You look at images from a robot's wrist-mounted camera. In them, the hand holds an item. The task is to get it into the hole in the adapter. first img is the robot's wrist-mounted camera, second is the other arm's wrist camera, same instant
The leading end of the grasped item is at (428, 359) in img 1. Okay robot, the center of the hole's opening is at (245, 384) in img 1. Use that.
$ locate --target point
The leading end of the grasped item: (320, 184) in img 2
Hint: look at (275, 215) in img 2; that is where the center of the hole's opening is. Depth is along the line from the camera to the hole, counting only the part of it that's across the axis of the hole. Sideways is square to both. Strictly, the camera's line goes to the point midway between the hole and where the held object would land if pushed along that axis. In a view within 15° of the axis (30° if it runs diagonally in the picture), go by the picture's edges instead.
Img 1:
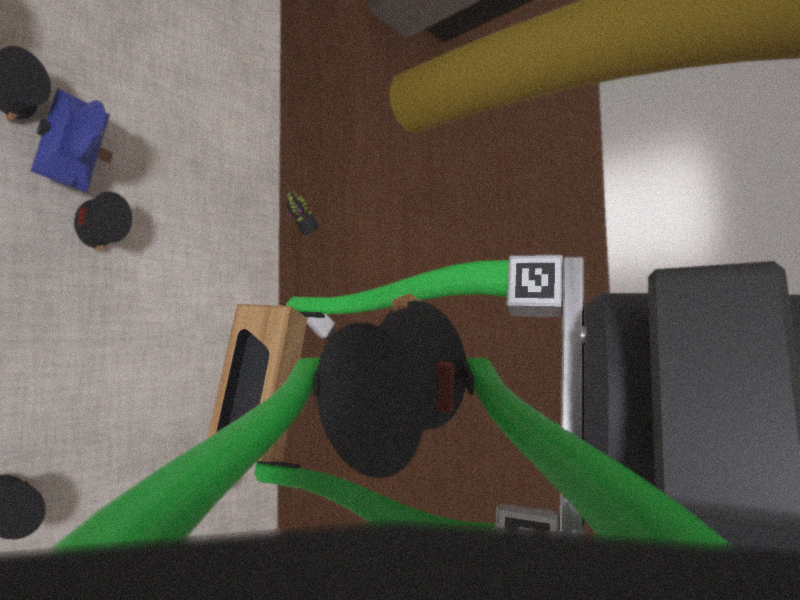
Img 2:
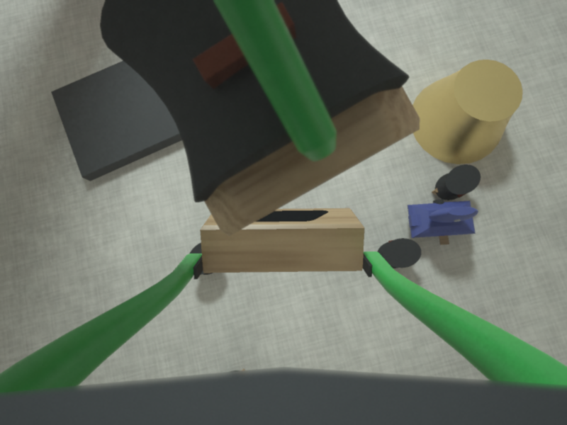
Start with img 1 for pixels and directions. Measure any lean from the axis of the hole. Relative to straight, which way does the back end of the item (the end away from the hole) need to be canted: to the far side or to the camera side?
Camera side

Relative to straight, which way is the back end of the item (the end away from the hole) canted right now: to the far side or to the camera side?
Far side
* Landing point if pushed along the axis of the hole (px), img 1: (440, 375)
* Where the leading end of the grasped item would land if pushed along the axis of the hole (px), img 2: (318, 330)

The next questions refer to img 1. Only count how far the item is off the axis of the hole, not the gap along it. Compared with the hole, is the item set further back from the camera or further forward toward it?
Further forward

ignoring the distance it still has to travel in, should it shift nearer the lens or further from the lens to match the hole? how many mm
further from the lens, 59 mm
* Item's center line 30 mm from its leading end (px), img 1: (370, 399)

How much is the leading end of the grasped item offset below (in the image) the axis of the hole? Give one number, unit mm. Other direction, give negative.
-31

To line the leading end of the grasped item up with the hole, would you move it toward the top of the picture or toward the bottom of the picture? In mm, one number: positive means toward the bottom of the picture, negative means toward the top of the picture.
31
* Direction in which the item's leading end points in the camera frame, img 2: [0.49, 0.87, 0.01]

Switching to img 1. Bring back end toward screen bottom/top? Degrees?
Toward screen top, 32°

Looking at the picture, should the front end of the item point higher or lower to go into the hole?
lower
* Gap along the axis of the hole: 24 mm

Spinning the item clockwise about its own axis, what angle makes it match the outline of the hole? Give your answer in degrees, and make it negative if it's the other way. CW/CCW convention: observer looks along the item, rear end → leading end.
-3

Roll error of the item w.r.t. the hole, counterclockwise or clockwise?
Clockwise

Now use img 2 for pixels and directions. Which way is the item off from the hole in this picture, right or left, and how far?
Right, 9 mm

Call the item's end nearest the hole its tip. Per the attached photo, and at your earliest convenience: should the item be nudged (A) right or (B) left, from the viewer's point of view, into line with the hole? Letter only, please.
B
